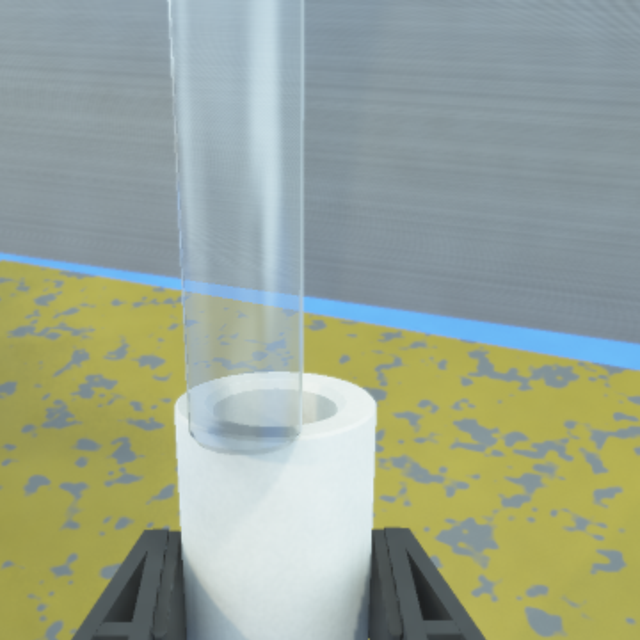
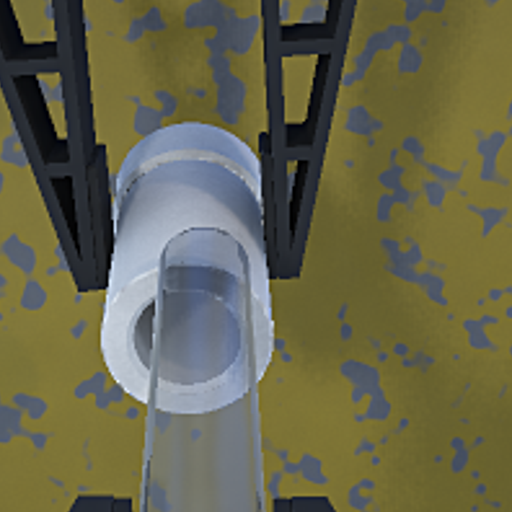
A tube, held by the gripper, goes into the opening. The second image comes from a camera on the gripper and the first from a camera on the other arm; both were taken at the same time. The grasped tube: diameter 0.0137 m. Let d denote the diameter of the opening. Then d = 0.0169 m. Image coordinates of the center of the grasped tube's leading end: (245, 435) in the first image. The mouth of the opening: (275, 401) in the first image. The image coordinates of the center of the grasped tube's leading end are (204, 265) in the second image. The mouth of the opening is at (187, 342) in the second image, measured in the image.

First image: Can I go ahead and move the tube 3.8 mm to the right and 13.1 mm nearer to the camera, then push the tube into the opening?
No. That move goes the wrong way. Shift the tube 3.8 mm to the right and 13.1 mm further from the camera. Then push it straight in.
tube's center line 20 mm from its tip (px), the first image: (242, 270)
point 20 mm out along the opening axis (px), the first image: (273, 252)
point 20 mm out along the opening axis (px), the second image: (185, 410)
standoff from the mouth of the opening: 0.3 mm
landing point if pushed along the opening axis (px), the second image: (204, 264)
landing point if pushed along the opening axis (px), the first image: (245, 437)

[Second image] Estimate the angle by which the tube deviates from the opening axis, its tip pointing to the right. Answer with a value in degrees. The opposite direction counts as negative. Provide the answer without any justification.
0
